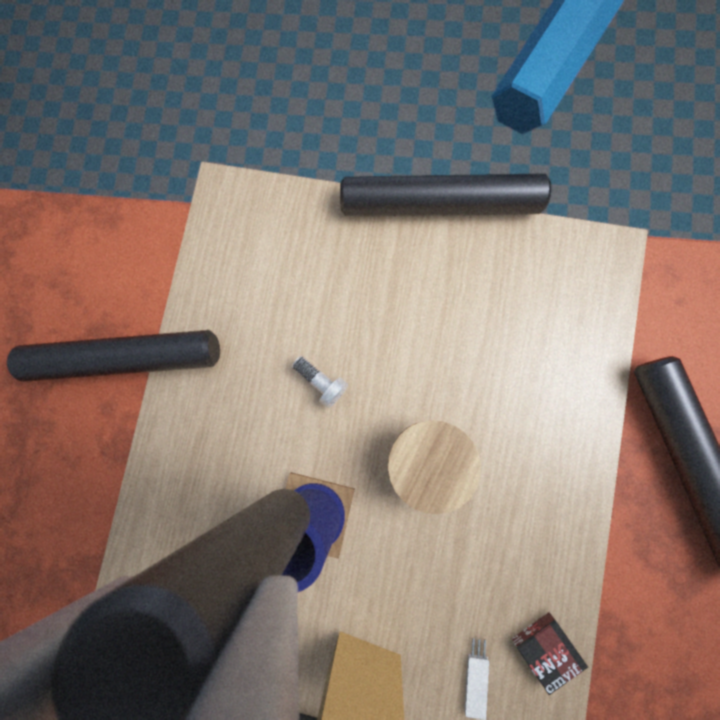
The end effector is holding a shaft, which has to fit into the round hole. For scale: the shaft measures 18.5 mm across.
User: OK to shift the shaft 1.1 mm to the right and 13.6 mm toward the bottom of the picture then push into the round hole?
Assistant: Not yet. Tilt the shaft's back end 4° to the left and 4° toward the bottom of the picture, pivoting on its leading end. Then make that move, and guide it straight in.
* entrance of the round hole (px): (287, 554)
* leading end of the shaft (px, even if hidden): (284, 515)
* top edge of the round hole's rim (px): (288, 525)
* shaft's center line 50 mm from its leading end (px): (245, 556)
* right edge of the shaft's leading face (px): (304, 515)
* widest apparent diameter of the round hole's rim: 59 px
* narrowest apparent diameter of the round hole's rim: 55 px
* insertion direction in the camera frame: [0.06, 0.11, 0.99]
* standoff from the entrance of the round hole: 2.2 mm
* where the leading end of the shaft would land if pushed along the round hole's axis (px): (285, 514)
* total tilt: 6°
